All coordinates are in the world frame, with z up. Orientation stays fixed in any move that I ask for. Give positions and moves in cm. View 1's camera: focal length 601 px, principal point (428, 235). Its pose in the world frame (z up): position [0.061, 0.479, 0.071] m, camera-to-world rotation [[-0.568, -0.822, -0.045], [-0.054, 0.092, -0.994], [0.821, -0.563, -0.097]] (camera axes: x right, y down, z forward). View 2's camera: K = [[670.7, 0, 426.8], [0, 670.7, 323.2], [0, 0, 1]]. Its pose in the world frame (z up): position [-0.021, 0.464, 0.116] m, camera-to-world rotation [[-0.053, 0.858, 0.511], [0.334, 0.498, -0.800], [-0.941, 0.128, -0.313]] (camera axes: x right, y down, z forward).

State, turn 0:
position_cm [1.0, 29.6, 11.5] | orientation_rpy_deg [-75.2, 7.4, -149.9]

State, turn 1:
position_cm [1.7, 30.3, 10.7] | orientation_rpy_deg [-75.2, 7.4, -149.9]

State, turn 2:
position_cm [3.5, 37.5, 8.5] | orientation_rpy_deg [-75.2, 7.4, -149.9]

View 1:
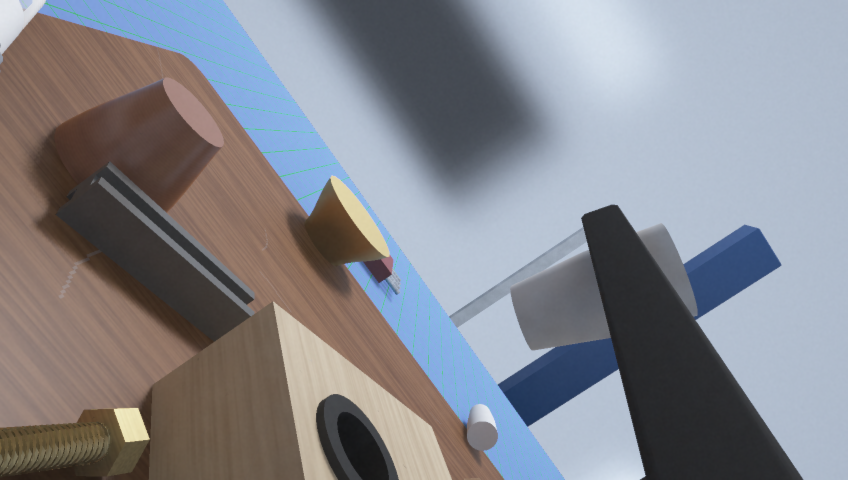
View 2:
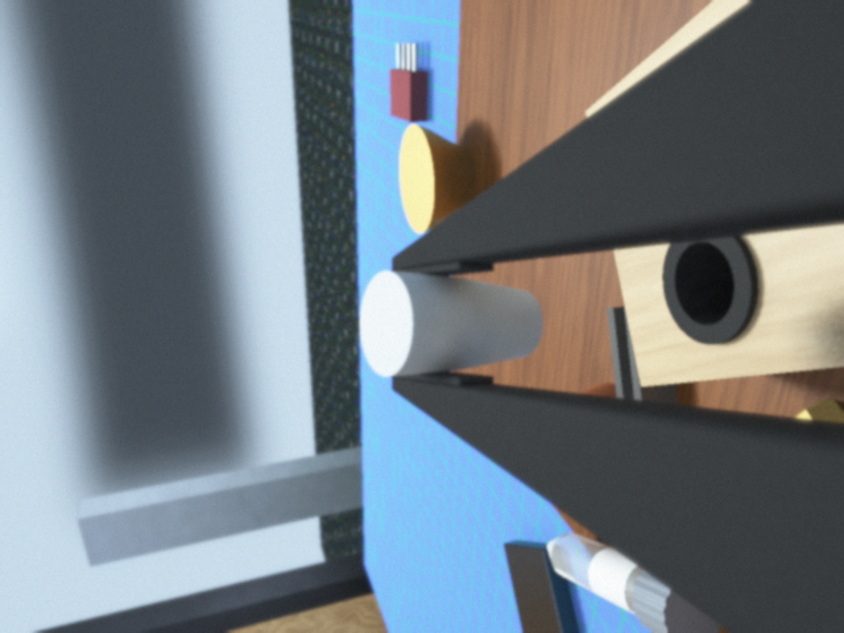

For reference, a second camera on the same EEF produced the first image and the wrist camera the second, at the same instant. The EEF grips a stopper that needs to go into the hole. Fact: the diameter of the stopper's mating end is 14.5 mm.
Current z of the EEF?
8.5
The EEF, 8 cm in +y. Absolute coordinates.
[3.5, 45.5, 8.5]
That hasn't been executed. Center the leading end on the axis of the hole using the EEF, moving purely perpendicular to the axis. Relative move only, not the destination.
[-0.4, 0.1, 0.0]
